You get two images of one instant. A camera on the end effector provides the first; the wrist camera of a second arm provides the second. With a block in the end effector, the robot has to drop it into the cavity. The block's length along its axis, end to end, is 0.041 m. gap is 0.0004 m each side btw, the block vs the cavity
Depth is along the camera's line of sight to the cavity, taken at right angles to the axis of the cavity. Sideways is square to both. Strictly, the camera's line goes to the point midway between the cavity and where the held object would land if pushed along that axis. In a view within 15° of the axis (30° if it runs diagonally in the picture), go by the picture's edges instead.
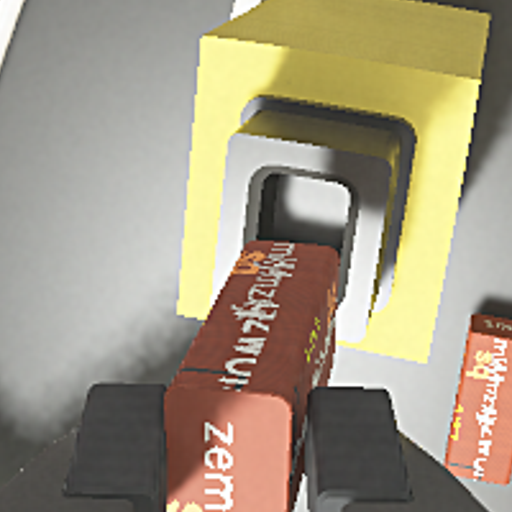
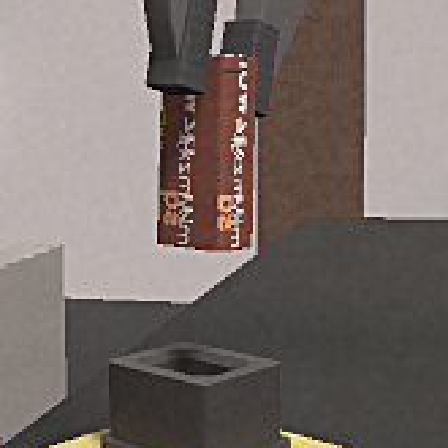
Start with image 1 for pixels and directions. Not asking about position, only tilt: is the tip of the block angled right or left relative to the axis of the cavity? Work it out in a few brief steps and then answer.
Tip at [289, 306]
30 mm back along its center line: [247, 416]
If it were straight, that would be at [236, 411]
The difference has a component of 12.3 px right
At about 9.33 px/mm, that's 12.3 / 9.33 = 1.3 mm
Its tail end leans asin(1.3 / 30) = 2° that way, so its tip points left
Answer: Left

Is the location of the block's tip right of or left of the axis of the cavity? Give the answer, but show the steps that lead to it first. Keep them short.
Tip at [289, 306], cavity at [297, 239]
Gap along the axis ≈ 25.0 mm
Pushed straight in, it lands at [321, 244]
Its miss has a component of 22.8 px right
Scale that way ≈ 6.65 px/mm
Offset = 22.8 / 6.65 = 3.4 mm
Answer: Right
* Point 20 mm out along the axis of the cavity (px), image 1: [270, 286]
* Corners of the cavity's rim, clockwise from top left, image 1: [261, 173], [350, 189], [332, 304], [248, 288]
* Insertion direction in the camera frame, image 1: [0.24, -0.51, 0.83]
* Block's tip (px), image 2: [204, 245]
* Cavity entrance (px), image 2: [193, 361]
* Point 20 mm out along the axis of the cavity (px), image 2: [192, 270]
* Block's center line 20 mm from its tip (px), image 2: [206, 153]
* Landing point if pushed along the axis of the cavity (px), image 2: [205, 358]
